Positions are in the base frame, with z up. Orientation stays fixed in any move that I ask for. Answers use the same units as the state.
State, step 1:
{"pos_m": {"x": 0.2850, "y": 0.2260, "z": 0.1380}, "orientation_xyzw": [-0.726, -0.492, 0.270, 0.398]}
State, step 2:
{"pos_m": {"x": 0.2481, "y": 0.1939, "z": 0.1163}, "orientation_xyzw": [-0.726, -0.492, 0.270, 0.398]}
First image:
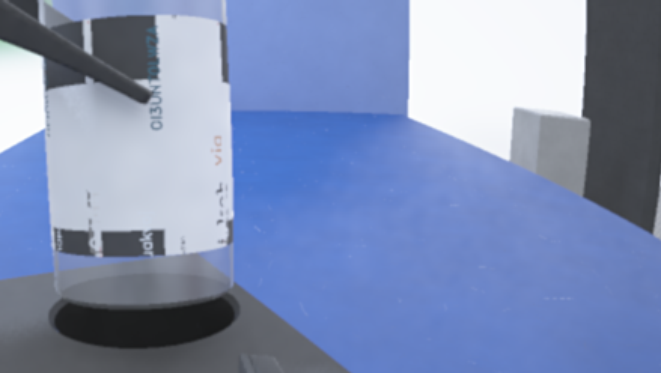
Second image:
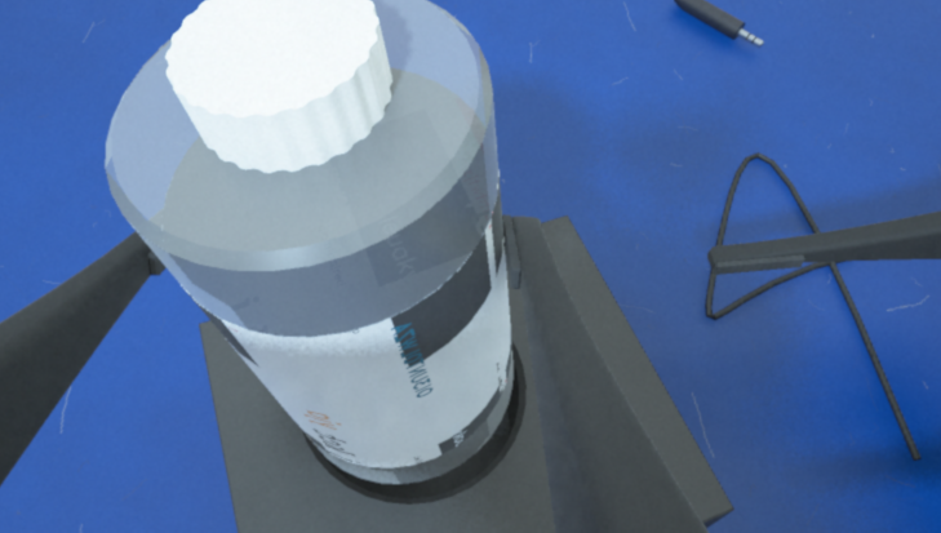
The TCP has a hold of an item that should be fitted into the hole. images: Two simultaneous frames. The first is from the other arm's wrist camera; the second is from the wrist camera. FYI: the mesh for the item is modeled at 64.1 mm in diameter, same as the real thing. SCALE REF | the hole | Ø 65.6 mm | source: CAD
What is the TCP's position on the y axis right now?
0.1939
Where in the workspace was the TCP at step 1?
{"x": 0.2850, "y": 0.2260, "z": 0.1380}
